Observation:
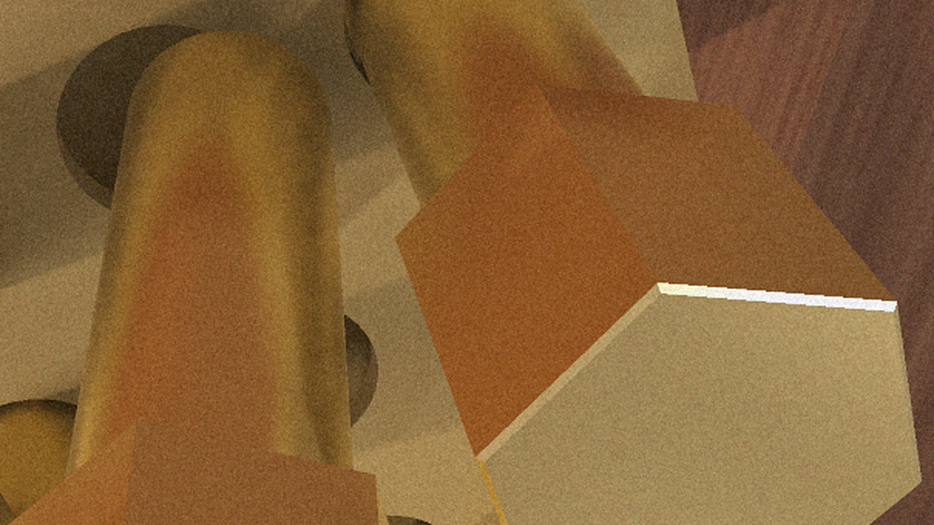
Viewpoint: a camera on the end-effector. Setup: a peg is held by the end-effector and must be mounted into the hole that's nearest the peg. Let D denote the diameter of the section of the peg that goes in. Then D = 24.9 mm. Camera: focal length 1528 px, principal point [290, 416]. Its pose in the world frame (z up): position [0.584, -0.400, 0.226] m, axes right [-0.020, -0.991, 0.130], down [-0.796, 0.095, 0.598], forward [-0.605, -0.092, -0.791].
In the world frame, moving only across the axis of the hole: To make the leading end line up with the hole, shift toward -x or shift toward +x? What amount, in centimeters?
-x, 0.2 cm
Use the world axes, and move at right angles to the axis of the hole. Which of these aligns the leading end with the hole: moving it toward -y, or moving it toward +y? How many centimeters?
+y, 0.8 cm
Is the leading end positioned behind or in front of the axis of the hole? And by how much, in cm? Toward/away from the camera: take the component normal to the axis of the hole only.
in front, 0.1 cm
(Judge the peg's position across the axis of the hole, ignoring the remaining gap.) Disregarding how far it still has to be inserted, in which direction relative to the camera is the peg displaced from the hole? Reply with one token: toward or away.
toward
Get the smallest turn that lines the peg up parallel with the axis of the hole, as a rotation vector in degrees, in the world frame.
[7, 0, 0]
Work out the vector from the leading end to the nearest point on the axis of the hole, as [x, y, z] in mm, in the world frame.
[-1.7, 7.9, 0.0]
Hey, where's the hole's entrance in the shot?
[165, 127]
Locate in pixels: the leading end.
[230, 119]
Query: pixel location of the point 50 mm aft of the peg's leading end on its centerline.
[217, 356]
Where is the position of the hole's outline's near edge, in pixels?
[144, 26]
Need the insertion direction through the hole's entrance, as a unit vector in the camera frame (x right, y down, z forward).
[-0.13, -0.60, 0.79]
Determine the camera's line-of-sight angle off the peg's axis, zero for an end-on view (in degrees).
26.7 deg
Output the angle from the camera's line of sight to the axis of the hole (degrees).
26.4 deg
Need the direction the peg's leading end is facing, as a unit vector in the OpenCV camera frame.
[-0.01, -0.61, 0.79]
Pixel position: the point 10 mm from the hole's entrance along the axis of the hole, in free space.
[170, 165]
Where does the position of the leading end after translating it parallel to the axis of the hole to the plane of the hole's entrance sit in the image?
[228, 110]
